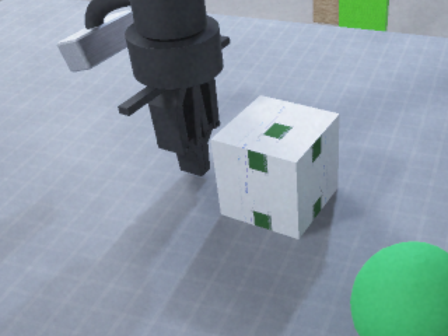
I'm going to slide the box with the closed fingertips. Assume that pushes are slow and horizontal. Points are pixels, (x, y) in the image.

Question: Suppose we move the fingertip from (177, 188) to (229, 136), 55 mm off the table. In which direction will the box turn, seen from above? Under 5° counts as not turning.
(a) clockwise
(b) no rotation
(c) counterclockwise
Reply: a
